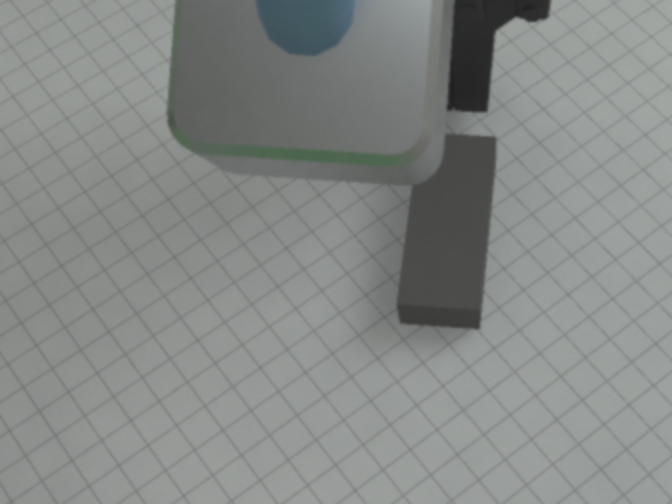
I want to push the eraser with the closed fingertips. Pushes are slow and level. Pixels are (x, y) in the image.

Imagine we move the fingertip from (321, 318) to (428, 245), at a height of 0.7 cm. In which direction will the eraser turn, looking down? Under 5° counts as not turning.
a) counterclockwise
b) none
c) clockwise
a
